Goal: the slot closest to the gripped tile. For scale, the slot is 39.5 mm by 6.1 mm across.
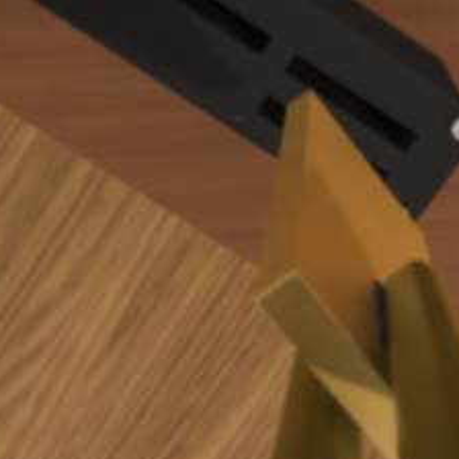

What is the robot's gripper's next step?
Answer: Twist the gripped tile 19° counterclockwise, as seen from its rear end. Then guide it straight in.
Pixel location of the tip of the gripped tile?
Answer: (356, 170)
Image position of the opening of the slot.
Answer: (351, 103)
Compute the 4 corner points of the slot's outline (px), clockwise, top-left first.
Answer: (296, 52), (418, 135), (405, 153), (283, 71)
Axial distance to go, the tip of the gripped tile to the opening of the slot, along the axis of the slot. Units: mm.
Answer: 52 mm
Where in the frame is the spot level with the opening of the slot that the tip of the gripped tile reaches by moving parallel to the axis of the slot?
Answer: (351, 103)
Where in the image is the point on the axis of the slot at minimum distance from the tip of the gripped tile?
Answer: (356, 170)
